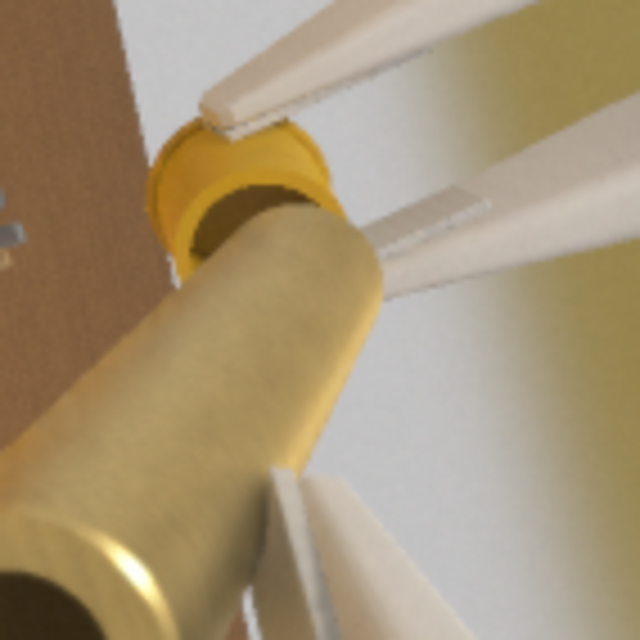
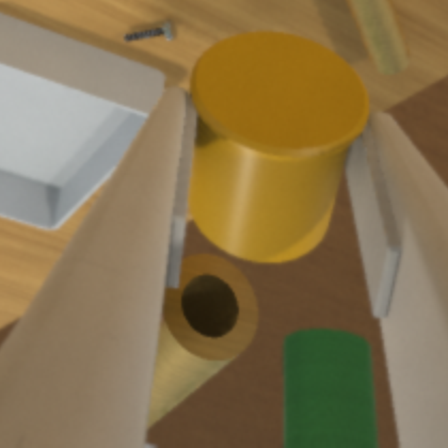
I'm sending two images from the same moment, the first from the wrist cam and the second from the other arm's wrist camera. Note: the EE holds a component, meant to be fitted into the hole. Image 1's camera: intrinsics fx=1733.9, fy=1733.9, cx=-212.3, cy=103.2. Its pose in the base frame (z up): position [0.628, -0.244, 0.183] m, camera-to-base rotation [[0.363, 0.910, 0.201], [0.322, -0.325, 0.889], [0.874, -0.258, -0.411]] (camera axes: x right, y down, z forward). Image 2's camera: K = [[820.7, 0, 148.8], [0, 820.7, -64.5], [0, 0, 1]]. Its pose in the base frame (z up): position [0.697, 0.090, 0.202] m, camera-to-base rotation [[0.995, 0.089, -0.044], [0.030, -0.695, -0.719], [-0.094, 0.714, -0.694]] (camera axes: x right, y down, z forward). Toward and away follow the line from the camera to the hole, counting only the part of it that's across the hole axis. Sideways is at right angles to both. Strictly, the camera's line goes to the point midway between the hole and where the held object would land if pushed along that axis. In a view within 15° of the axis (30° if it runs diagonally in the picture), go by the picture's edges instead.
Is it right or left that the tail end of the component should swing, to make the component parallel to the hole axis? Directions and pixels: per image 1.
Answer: right

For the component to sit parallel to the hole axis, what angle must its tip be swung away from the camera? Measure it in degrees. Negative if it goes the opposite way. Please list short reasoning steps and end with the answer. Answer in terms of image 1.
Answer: Tip at (300, 282)
50 mm back along its center line: (220, 392)
If it were straight, that would be at (398, 492)
The difference has a component of 141.1 px toward the camera
At about 10.79 px/mm, that's 141.1 / 10.79 = 13.1 mm
Its tail end leans asin(13.1 / 50) = 15° that way, so its tip points away from the camera
So: -15

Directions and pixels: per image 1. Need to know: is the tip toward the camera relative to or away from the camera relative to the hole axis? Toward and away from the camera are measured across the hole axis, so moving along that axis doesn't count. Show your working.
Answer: Image 1: tip at (300, 282), hole at (263, 252)
Image 2: tip at (210, 305), hole at (258, 200)
Let g be the gap along the axis, d the offset away from image 1's camera, and s the offset to the right in image 1
s ≈ 2.5 mm
In image 1 it looks 4.7 mm out along the axis: 0.36 g + 0.93 d - 0.01 s = 4.7
In image 2 it looks 19.0 mm out along the axis: 0.65 g - 0.06 d + 0.76 s = 19.0
Solving: g = 25.9 mm, d = -4.9 mm
So: toward
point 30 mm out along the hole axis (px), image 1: (302, 343)
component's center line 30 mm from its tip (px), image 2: (161, 353)
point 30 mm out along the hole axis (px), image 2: (237, 311)
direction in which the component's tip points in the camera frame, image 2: [0.27, -0.65, -0.71]
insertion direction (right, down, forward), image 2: [0.05, -0.84, -0.54]
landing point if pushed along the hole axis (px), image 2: (225, 207)
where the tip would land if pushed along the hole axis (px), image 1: (266, 209)
